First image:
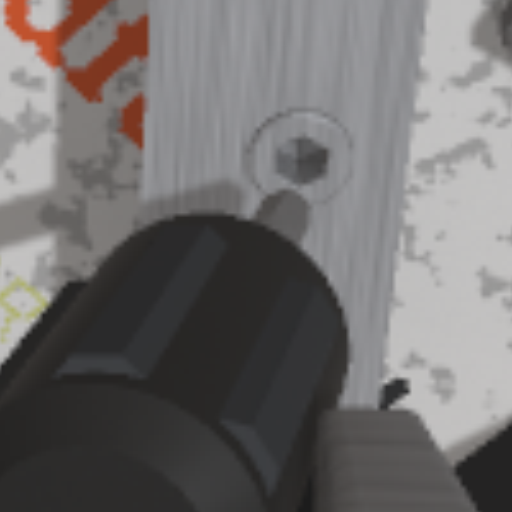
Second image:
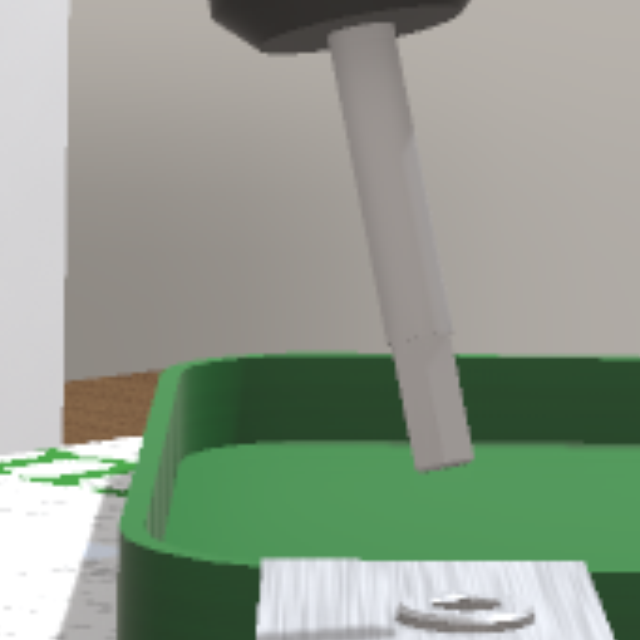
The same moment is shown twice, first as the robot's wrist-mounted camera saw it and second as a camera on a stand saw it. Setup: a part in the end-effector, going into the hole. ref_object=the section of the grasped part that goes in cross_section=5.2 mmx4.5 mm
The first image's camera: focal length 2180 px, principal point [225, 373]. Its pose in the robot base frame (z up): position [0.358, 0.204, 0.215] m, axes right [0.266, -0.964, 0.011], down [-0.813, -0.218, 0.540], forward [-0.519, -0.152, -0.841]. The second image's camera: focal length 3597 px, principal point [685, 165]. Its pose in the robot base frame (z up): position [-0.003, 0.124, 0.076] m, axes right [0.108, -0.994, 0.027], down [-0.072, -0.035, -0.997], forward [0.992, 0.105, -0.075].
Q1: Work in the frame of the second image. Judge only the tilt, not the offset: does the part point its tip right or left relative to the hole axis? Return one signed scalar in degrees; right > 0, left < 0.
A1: 12
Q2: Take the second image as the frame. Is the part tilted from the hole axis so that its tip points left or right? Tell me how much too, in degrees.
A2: 12° right
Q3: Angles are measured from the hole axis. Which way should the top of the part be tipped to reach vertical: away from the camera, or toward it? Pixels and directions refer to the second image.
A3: toward
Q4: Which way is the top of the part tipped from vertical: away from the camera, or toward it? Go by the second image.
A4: away
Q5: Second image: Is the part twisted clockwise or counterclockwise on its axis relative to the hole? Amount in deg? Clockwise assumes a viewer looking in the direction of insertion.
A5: 0°
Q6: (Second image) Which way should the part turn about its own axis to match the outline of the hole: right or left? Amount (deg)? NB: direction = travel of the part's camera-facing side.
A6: 0°
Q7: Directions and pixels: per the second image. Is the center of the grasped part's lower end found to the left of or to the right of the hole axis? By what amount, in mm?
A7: 2 mm left
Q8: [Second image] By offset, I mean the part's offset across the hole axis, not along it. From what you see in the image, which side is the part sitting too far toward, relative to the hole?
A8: The left
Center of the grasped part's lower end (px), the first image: [286, 211]
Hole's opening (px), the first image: [301, 162]
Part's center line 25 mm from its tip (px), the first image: [240, 296]
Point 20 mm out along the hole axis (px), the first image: [310, 262]
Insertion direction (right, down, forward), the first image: [-0.01, -0.54, 0.84]
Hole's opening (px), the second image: [466, 603]
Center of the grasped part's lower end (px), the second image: [445, 468]
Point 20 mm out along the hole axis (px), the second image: [472, 343]
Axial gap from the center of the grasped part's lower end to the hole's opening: 10 mm
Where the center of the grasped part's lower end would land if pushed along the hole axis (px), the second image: [442, 603]
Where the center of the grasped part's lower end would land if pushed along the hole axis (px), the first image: [283, 161]
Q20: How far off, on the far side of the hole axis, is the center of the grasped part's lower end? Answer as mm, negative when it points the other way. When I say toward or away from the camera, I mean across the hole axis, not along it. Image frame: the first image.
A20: 0
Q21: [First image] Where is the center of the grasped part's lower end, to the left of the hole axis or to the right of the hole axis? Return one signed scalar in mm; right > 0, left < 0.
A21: -2
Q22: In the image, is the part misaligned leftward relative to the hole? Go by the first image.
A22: Yes
